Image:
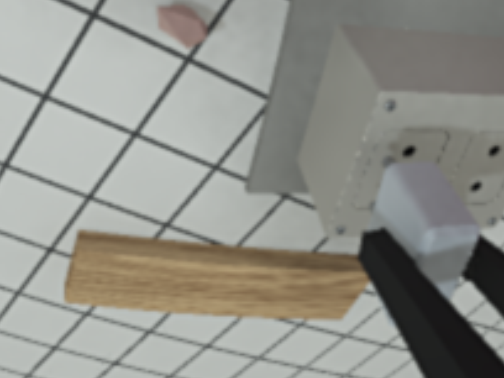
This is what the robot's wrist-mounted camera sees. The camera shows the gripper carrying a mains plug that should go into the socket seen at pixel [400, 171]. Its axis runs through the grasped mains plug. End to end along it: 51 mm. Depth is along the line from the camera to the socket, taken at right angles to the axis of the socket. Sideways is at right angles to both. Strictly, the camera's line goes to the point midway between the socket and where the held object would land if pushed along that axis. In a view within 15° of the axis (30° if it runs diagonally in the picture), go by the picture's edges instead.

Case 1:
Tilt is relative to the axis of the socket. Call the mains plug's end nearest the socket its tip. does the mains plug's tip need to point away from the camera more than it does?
no
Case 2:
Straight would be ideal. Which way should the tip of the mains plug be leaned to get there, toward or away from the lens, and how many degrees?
Toward the lens, 7.5°
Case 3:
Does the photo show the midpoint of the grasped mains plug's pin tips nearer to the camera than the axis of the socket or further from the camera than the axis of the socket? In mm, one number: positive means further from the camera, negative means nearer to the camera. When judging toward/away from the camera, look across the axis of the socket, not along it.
-14
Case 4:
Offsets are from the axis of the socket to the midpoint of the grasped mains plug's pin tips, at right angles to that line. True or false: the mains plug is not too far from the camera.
True
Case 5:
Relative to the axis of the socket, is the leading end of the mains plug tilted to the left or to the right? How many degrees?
2.7° left
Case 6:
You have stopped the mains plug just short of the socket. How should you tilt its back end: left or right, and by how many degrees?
Left, 2.7°
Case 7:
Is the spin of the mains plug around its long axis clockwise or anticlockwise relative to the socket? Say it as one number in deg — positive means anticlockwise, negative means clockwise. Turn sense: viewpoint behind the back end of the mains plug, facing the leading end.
2.5
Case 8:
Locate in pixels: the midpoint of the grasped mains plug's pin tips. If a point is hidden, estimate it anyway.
(380, 182)
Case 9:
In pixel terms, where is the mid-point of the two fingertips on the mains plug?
(409, 237)
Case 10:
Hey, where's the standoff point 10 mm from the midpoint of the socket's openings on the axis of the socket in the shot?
(410, 189)
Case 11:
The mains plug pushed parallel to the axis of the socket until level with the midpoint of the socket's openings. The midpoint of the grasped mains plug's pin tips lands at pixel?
(369, 161)
